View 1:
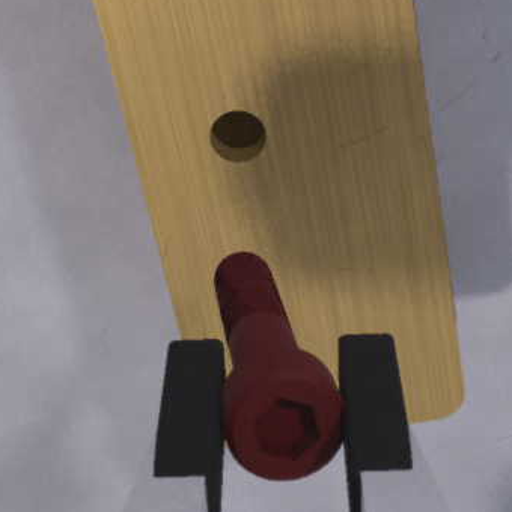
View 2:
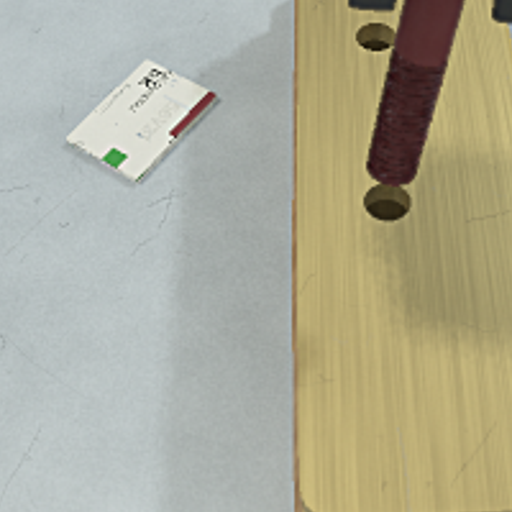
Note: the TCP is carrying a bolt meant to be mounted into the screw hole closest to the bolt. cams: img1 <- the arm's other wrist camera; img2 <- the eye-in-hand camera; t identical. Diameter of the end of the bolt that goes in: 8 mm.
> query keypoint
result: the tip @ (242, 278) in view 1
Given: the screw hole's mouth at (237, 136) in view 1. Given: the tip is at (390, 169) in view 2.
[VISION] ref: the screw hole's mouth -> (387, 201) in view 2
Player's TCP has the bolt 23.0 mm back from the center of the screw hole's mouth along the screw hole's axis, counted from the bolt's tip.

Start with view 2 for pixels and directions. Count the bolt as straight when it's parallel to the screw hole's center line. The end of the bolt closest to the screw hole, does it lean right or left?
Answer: It leans left.
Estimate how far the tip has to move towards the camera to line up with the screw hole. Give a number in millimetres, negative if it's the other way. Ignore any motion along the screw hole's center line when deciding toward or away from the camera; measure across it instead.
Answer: -10.7
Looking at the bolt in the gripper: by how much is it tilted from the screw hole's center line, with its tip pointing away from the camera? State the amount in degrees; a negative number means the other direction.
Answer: -10
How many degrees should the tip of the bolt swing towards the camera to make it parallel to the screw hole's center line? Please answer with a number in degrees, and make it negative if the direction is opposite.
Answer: -10
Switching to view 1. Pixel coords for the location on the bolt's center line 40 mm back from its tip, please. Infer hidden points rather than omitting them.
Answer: (281, 410)
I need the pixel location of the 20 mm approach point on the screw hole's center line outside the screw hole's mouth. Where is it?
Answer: (234, 197)
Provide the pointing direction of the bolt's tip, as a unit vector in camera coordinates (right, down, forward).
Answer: [-0.11, -0.27, 0.96]
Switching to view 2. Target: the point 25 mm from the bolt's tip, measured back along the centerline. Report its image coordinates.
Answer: (425, 33)
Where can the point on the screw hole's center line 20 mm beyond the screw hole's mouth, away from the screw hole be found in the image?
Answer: (392, 128)
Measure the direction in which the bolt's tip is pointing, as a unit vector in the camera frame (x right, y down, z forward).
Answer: [-0.18, 0.68, 0.71]
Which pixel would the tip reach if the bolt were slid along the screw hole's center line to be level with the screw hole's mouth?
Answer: (385, 252)
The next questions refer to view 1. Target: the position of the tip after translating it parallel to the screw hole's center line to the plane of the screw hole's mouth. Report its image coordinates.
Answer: (245, 200)
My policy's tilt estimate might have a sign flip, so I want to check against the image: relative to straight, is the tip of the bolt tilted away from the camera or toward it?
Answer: The tip is tilted away from the camera.
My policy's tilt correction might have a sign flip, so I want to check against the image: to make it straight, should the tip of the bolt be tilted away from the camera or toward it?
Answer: The tip should be tilted toward the camera.
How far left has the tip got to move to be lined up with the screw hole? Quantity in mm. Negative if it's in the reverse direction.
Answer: 1.6
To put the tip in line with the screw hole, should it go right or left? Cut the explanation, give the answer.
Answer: left
